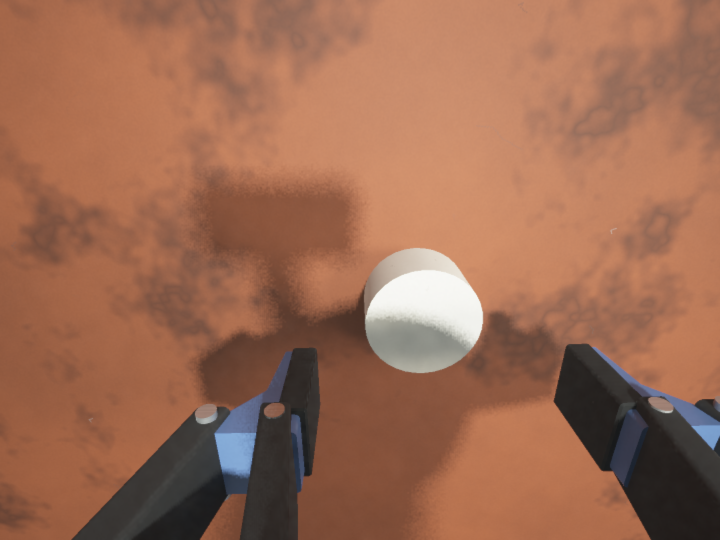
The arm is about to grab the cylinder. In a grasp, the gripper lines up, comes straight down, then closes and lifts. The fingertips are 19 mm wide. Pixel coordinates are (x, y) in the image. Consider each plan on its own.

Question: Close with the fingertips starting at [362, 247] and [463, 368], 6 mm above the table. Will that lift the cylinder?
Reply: Yes.

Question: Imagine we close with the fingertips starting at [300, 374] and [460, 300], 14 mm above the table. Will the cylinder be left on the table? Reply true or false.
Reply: true

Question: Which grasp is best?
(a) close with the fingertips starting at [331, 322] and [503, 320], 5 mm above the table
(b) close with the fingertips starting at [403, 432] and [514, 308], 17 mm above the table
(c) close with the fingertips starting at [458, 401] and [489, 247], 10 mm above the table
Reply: (a)

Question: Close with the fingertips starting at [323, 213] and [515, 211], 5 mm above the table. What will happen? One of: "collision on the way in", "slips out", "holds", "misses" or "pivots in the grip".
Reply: misses

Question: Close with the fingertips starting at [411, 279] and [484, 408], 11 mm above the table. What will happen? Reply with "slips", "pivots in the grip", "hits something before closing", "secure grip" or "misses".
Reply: hits something before closing

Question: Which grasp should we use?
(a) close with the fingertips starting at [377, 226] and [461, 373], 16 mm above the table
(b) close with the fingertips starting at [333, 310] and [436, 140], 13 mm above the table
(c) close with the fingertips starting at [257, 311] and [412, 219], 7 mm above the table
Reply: (a)

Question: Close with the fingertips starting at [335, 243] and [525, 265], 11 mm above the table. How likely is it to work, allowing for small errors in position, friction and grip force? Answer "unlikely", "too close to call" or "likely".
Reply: too close to call
